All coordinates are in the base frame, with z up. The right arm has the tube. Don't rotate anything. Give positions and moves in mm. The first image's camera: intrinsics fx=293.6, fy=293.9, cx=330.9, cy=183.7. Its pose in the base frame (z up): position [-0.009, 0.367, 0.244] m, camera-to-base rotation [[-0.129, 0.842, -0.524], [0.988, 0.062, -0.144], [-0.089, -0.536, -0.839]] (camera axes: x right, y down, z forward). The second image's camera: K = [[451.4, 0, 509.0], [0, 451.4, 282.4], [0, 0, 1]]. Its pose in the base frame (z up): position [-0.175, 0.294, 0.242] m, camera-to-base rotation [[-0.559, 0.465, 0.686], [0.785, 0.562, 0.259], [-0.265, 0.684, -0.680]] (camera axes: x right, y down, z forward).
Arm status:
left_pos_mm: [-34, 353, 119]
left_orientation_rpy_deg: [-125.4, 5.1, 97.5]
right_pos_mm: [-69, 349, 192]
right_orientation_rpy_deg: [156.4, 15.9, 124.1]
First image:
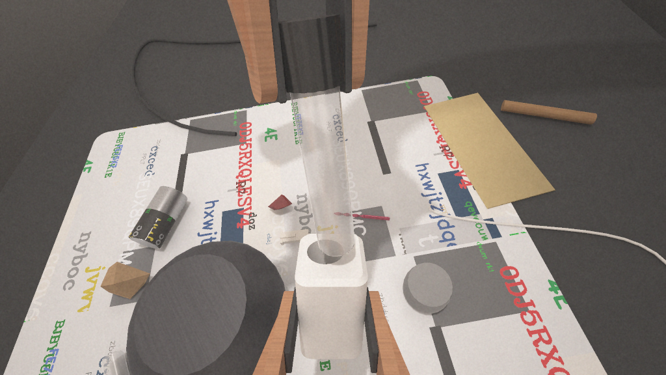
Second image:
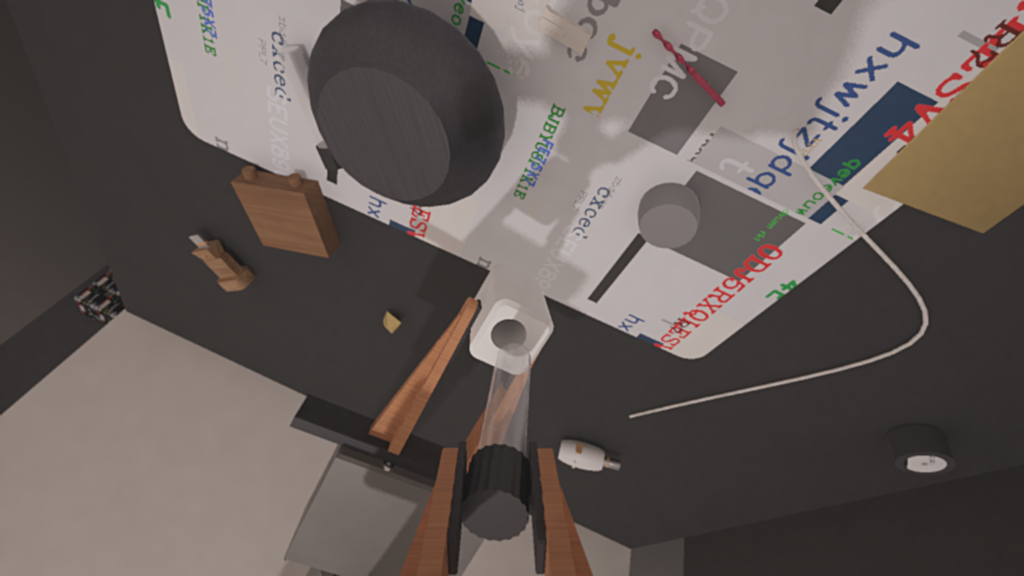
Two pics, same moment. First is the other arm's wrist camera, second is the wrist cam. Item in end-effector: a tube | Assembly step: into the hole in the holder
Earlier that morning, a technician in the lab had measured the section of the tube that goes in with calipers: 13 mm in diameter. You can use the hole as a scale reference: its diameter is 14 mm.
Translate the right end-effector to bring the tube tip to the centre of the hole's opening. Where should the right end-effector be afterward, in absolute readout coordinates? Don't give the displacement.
[-69, 344, 184]
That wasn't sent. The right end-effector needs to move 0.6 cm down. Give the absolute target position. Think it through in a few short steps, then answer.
Now at [-69, 349, 192]
Move by [0, 0, -6]
x: -69 + 0 = -69
y: 349 + 0 = 349
z: 192 - 6 = 186
So: [-69, 349, 186]
